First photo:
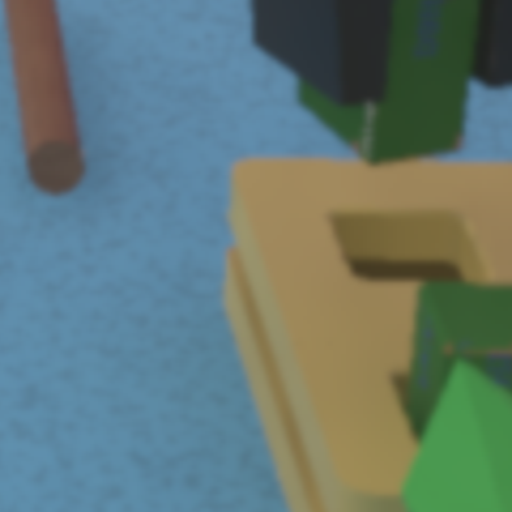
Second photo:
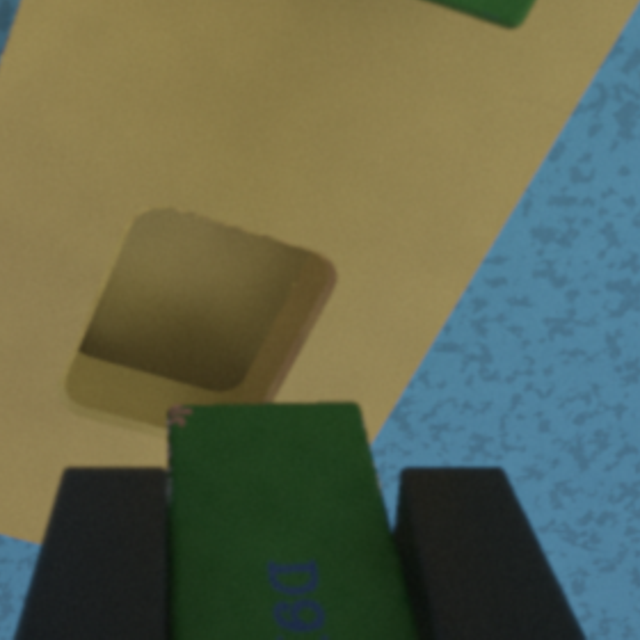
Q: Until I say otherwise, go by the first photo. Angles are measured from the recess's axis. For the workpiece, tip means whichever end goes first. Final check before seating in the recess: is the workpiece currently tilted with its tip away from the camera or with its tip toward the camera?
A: It is tilted with its tip 4.7° away from the camera.
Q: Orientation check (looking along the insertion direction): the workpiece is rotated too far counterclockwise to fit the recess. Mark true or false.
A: True
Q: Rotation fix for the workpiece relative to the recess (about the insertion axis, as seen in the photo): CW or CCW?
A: CW
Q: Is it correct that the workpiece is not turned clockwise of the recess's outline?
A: Yes
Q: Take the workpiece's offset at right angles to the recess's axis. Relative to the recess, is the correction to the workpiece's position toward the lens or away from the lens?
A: Away from the lens
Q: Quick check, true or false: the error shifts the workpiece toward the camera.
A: True
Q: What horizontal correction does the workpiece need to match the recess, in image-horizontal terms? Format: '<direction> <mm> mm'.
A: right 4.7 mm
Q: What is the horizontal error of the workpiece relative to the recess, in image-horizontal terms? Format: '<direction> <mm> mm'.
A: left 4.7 mm
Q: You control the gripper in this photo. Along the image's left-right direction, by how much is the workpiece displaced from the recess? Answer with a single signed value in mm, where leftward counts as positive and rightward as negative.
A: +4.7 mm
